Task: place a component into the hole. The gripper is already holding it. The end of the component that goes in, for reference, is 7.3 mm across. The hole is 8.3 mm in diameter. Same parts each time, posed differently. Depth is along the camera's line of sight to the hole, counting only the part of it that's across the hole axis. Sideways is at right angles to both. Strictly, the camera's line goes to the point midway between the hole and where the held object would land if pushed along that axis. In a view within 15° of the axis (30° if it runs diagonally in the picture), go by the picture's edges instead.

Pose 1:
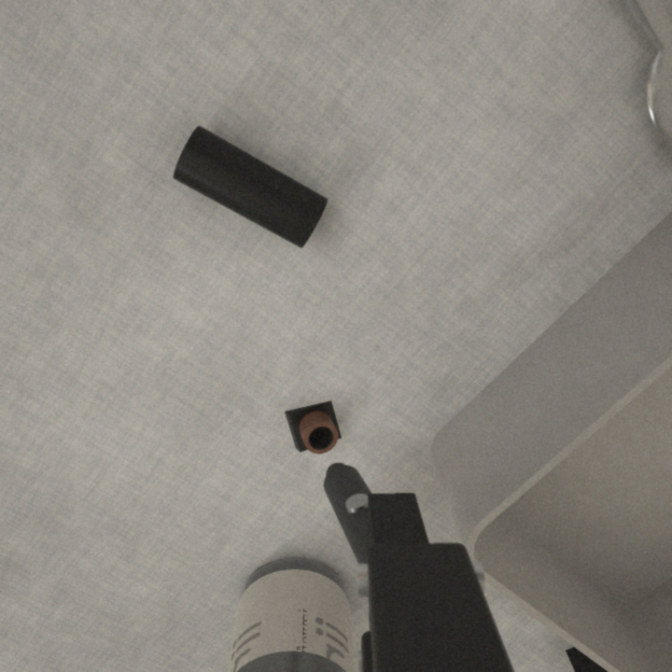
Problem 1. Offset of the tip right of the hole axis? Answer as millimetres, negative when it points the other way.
0
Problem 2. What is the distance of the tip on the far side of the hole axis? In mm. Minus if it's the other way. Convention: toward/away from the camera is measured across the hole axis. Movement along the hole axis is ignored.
0
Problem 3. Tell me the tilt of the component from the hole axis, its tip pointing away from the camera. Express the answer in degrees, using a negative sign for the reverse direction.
5

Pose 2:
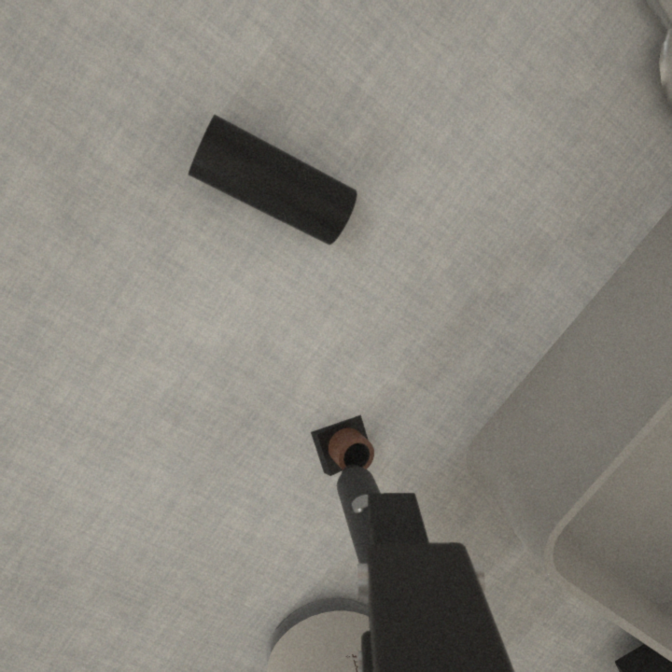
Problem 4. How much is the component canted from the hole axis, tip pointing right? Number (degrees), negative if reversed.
10
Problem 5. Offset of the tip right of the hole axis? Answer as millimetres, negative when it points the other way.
-5
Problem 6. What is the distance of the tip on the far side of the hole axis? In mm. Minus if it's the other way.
2
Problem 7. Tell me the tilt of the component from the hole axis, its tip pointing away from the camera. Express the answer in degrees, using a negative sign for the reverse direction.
10

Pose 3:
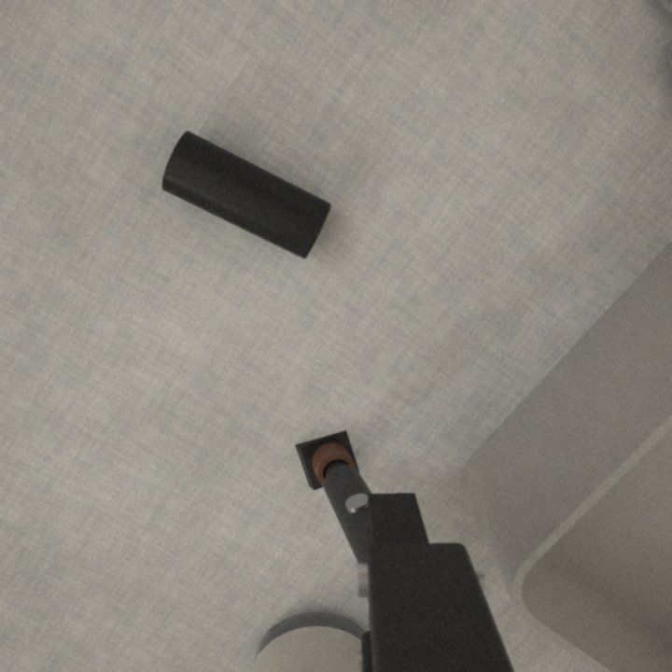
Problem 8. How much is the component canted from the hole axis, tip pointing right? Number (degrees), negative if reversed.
0
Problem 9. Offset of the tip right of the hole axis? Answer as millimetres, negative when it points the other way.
0
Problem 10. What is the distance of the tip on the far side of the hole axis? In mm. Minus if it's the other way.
0
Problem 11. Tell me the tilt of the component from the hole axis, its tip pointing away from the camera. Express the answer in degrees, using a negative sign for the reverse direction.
0

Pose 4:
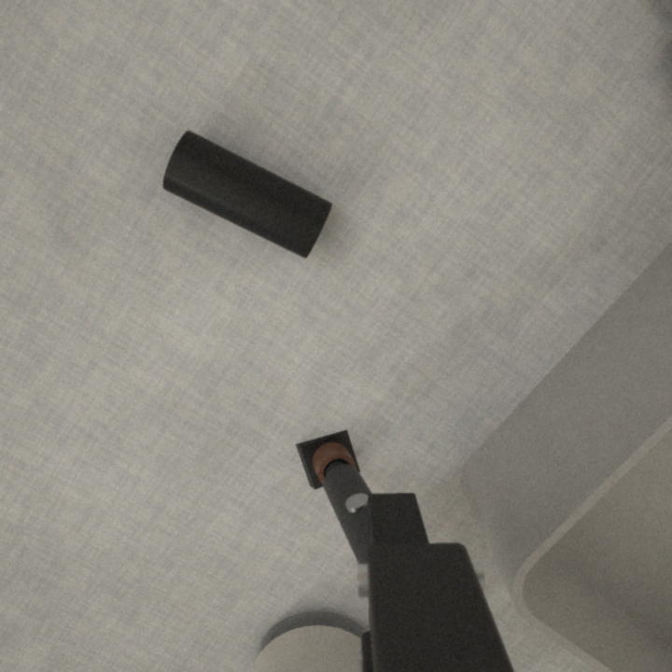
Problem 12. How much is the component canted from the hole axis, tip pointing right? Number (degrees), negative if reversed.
0
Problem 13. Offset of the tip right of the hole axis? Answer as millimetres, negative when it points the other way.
0
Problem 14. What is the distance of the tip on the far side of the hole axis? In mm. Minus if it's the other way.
0
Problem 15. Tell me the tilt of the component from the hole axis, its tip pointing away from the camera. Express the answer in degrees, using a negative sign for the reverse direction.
0

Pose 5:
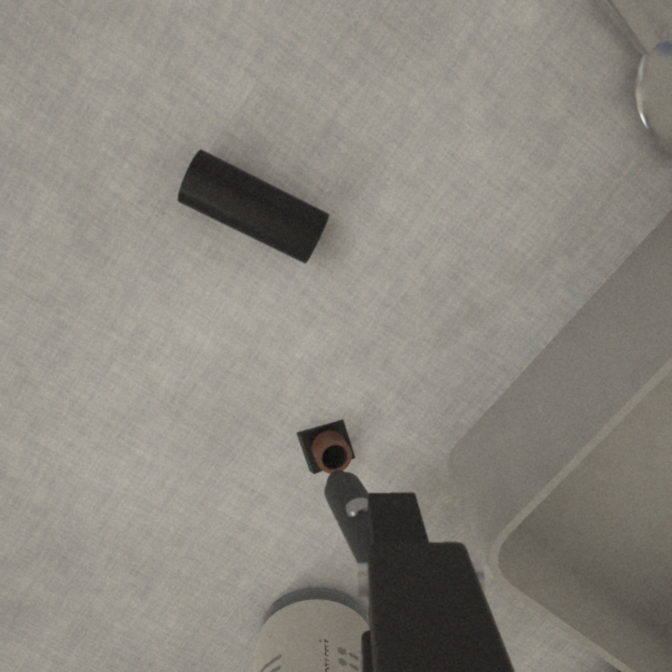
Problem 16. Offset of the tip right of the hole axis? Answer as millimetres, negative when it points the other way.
-3
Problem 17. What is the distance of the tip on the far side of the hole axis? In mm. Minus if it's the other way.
-2
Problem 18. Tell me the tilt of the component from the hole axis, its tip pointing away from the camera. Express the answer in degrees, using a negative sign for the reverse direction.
3

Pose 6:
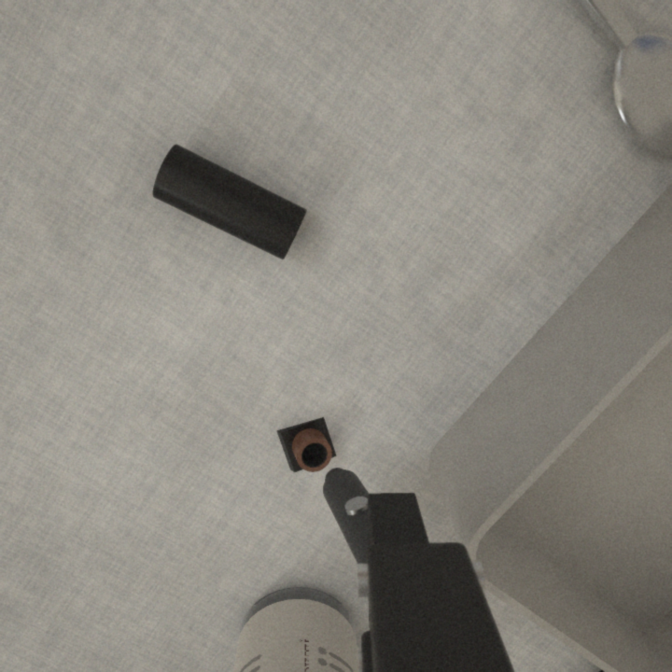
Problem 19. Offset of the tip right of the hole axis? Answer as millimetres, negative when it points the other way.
3
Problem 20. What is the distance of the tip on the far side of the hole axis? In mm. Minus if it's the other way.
2
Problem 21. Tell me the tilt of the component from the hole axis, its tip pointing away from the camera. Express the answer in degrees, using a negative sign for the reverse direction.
2

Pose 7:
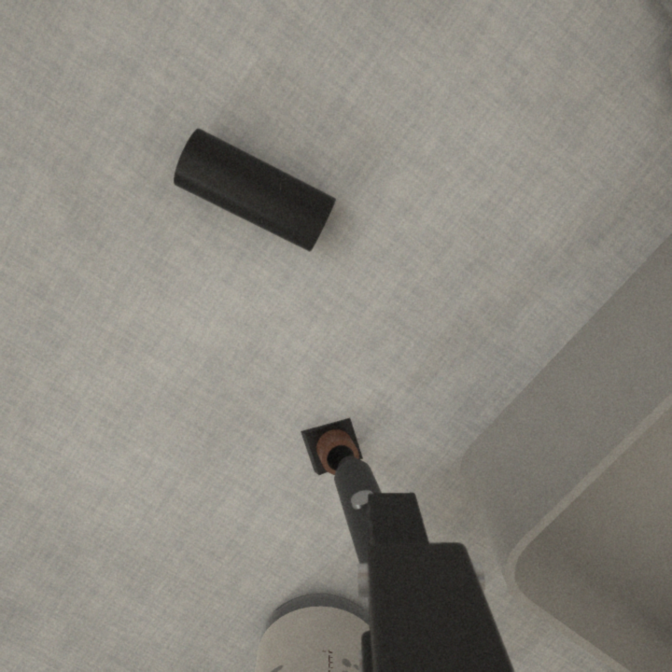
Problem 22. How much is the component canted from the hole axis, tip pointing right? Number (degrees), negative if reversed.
4
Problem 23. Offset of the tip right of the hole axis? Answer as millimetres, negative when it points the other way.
1

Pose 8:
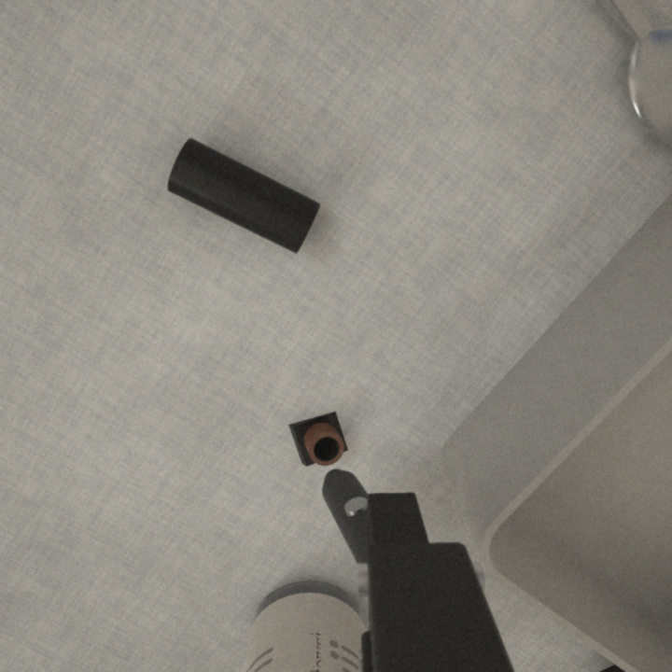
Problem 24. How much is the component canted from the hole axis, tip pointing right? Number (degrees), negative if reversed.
-2
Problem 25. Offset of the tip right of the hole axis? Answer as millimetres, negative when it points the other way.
-2
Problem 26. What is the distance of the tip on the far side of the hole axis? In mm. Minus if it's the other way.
2
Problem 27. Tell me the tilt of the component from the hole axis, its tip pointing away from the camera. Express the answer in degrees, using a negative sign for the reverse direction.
2
